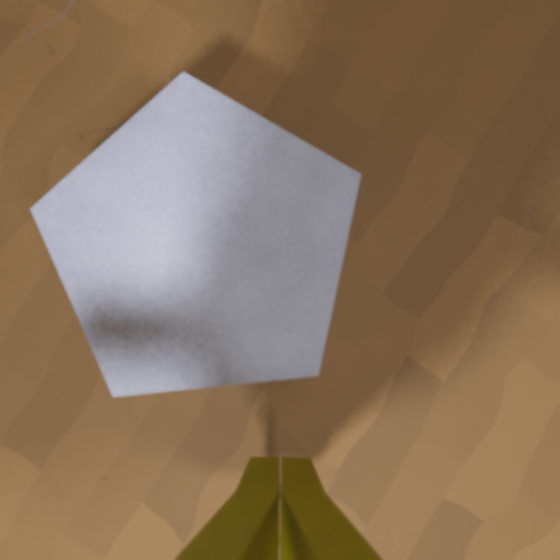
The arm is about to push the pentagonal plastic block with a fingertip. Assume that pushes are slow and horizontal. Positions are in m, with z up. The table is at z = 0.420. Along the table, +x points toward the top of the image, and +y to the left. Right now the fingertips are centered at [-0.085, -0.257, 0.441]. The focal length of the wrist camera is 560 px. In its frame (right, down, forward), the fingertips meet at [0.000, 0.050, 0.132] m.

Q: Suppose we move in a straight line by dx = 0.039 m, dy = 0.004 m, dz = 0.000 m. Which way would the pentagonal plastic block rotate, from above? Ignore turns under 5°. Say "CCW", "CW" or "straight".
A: CCW

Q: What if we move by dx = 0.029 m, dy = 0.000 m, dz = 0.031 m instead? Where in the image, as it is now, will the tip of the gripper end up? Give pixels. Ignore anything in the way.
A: [279, 395]
